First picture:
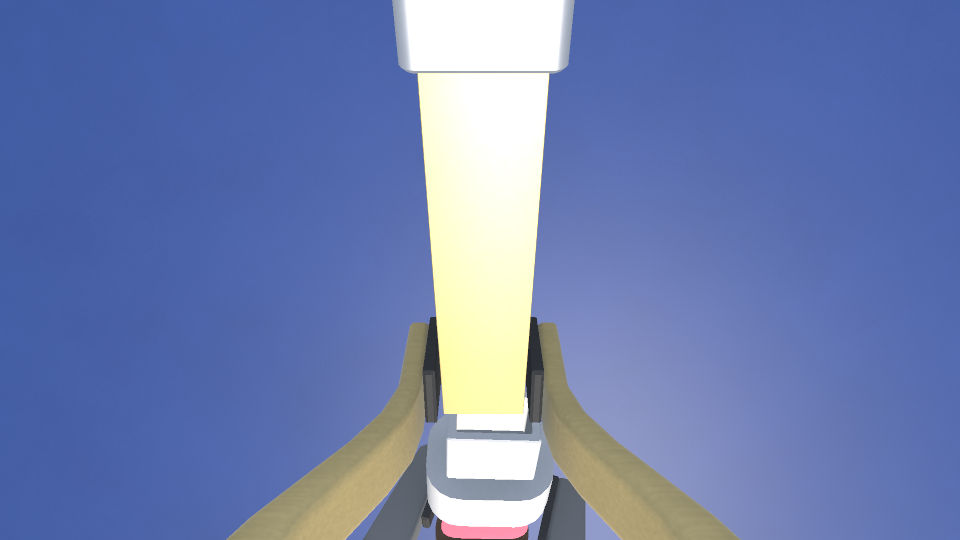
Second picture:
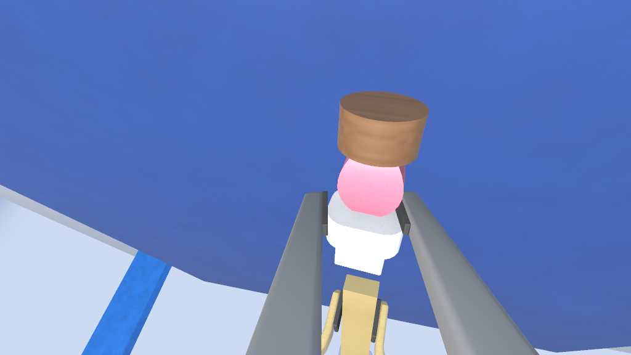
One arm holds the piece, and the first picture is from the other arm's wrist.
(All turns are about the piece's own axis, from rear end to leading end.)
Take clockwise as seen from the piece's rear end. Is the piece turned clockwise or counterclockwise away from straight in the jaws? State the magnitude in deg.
clockwise, 16.1 degrees
